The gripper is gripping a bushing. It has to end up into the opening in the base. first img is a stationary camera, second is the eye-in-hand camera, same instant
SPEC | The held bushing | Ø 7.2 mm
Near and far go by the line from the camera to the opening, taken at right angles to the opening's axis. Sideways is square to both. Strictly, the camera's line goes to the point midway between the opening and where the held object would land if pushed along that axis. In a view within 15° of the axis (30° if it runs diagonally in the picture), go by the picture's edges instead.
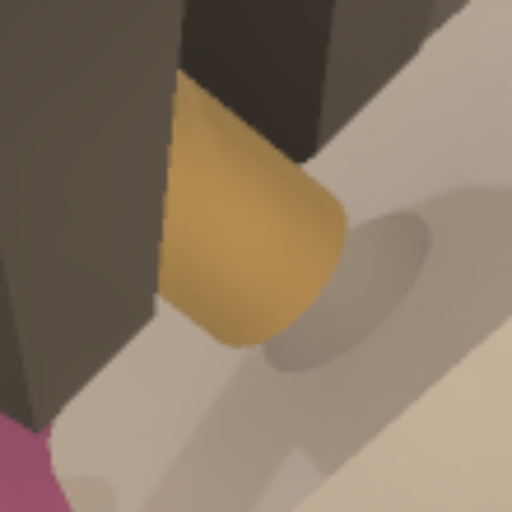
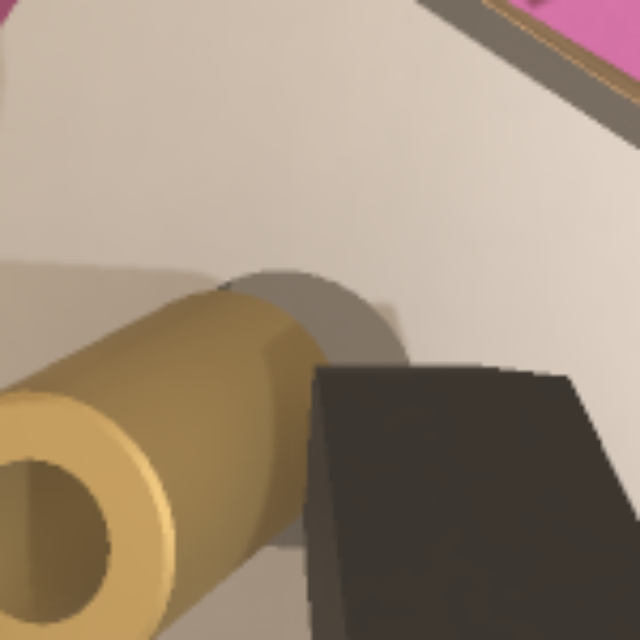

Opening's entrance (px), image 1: [346, 291]
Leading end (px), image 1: [276, 268]
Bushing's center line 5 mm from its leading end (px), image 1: [190, 200]
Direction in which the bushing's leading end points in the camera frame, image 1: [0.61, 0.59, 0.53]
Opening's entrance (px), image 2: [284, 408]
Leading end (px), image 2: [226, 413]
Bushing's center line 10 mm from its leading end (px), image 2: [118, 485]
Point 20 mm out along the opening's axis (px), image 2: [190, 538]
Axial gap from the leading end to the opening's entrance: 3.0 mm
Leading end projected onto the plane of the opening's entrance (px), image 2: [239, 397]
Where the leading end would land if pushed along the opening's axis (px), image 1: [324, 319]

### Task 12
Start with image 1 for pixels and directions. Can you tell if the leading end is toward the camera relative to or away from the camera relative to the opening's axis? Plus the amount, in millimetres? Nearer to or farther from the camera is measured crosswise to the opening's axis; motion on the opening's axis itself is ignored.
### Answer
Toward, 0.4 mm

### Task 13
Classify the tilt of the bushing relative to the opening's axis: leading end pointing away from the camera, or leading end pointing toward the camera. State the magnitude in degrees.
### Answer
Away, 6 degrees

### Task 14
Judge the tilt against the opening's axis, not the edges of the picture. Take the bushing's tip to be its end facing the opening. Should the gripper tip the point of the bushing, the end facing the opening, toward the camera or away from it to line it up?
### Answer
Toward the camera

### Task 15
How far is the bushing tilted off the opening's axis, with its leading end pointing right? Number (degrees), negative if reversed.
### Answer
7

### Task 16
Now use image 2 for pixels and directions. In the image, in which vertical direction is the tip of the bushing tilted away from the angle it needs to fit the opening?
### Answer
Up

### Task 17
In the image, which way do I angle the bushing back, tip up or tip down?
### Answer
Tip down

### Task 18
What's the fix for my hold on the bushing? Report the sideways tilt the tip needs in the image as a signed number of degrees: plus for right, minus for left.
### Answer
-9°
